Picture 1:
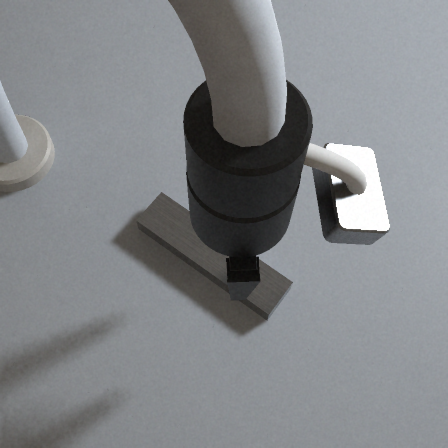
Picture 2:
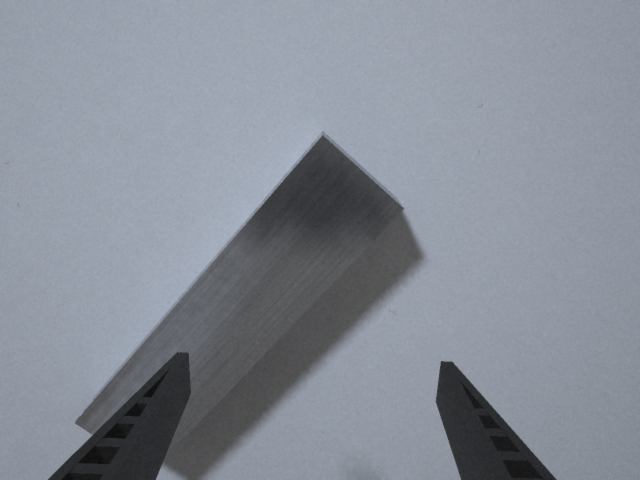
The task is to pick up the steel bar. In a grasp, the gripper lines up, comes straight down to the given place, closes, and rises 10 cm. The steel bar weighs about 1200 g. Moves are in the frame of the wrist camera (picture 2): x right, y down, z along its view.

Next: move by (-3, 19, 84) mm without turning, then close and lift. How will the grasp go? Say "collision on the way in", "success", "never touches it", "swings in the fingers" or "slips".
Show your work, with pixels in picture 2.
Open fingertips: (235, 362) and (384, 367)
Their height above the table: 11 mm
Way in: a finger hits the steel bar at (231, 388).
Answer: collision on the way in
